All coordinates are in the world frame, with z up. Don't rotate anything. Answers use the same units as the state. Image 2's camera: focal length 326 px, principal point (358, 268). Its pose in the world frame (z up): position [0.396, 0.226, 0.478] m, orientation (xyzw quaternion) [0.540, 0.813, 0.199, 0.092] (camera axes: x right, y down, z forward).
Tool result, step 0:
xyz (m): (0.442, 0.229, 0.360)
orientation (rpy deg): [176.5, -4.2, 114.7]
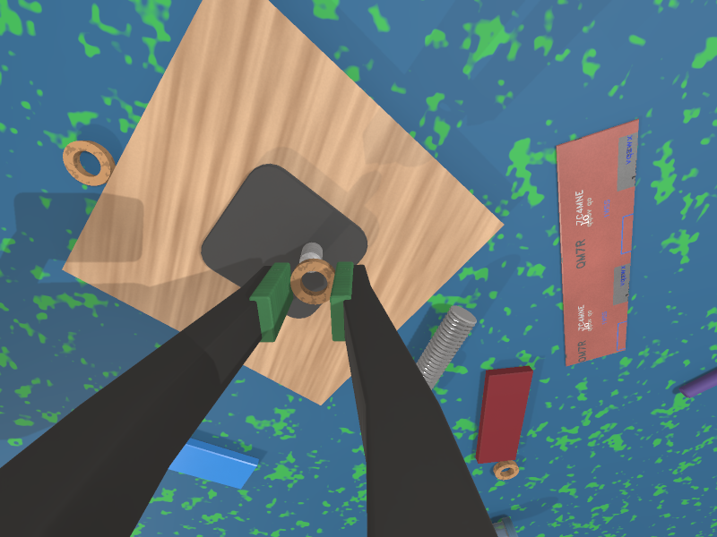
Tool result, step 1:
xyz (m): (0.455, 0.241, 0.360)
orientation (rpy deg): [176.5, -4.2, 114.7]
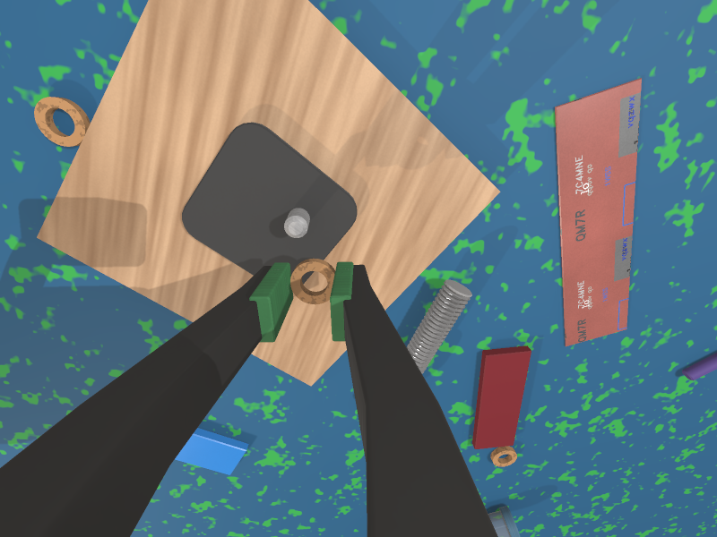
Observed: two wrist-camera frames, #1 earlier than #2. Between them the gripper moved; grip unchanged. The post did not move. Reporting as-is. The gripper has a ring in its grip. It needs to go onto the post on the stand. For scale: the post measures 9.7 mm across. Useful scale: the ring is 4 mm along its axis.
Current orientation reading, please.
[176.5, -4.2, 114.7]

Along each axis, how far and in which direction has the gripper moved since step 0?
(0.013, 0.012, 0.000)
